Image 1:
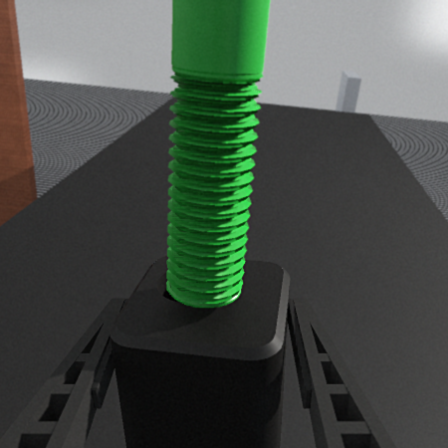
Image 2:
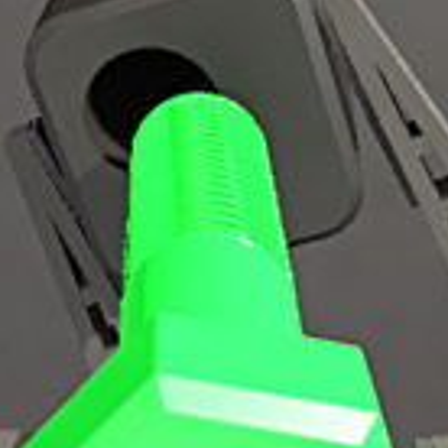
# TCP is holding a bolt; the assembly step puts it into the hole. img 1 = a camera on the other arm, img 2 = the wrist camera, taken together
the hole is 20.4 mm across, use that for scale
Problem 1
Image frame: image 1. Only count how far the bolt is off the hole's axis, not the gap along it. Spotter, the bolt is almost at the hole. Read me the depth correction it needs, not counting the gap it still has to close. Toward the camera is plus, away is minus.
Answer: -8.2 mm
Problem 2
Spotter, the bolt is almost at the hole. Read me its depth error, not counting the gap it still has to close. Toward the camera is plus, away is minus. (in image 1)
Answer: +8.2 mm
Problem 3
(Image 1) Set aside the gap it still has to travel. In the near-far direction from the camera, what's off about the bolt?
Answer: It's too near the camera.
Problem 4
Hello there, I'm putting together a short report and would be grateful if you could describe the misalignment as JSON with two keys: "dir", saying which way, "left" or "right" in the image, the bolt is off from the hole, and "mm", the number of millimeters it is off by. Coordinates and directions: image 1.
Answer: {"dir": "right", "mm": 2.9}
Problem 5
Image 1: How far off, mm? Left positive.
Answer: -2.9 mm
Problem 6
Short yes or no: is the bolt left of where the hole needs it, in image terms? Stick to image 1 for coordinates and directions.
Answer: No
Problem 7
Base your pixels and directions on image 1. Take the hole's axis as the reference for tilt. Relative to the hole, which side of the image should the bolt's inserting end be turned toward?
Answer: Right
